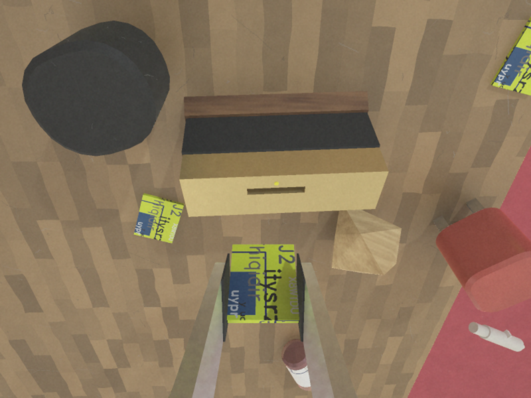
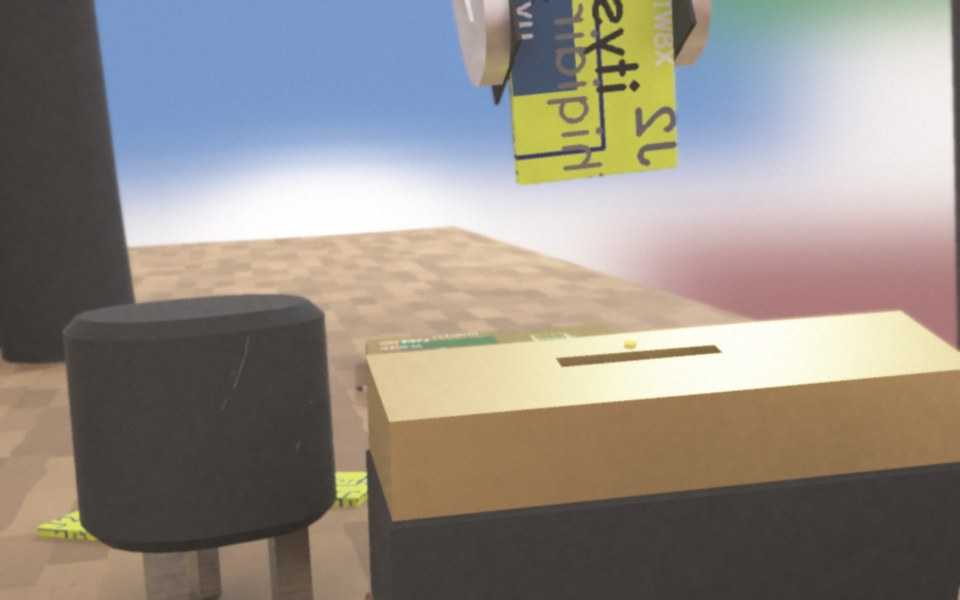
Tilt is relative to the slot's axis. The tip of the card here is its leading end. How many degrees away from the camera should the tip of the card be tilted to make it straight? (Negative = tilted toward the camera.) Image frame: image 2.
3°
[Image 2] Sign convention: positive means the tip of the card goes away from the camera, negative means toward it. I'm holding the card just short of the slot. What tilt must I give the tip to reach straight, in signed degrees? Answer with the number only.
3
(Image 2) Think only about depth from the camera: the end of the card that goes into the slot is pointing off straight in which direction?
Toward the camera
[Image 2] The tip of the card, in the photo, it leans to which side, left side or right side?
right
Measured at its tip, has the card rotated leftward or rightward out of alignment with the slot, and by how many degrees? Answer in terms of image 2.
Rightward, 4°
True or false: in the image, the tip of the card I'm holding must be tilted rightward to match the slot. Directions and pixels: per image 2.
False
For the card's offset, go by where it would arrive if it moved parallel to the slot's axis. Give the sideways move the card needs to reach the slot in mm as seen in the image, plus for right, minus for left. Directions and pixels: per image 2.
+7.0 mm
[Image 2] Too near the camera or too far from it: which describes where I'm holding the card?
Too near the camera.
